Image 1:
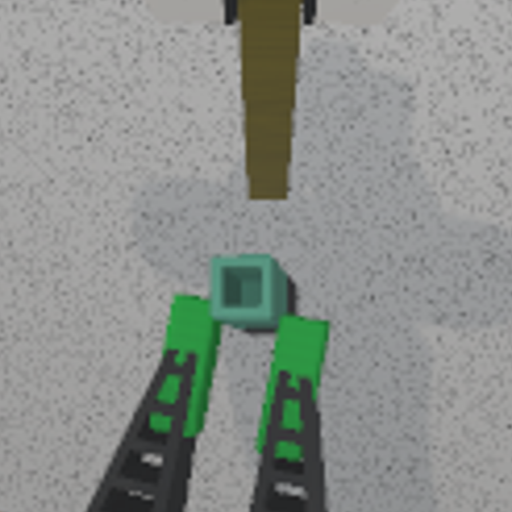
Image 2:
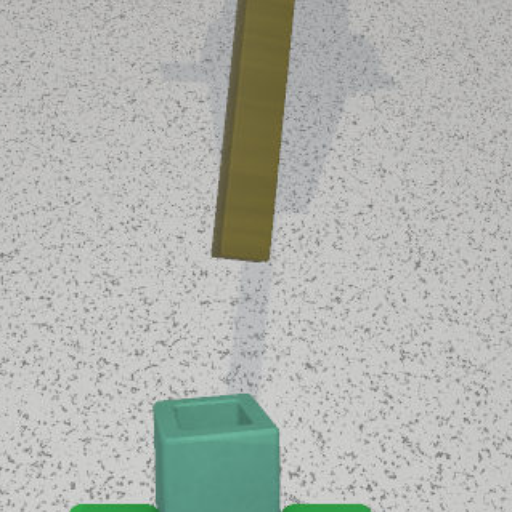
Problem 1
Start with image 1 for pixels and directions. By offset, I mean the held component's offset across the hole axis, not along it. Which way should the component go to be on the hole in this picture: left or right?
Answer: left
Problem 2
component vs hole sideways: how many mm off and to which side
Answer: 7.3 mm, right
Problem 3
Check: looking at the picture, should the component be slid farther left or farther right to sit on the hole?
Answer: Farther left
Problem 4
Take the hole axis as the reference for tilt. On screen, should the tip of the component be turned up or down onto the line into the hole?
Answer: up
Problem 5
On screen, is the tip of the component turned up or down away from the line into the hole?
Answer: down
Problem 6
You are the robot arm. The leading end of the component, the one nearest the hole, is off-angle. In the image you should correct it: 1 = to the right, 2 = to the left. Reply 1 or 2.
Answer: 1
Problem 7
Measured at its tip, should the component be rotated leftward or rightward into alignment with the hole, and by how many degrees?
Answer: Rightward, 8°
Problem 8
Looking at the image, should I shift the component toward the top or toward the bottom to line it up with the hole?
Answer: Shift it toward the bottom of the image.
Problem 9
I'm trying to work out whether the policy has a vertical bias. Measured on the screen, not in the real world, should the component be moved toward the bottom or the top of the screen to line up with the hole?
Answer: Bottom
